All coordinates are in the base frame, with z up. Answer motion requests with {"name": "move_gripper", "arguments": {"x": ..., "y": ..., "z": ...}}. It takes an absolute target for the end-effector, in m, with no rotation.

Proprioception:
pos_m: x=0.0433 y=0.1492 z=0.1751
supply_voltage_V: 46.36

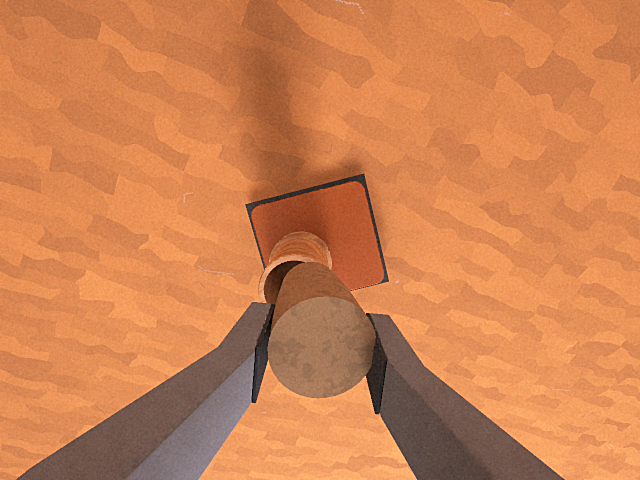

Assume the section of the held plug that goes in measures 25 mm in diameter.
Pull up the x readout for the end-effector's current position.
0.0433

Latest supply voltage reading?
46.36 V

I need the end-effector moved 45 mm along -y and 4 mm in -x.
{"name": "move_gripper", "arguments": {"x": 0.0393, "y": 0.1042, "z": 0.1751}}
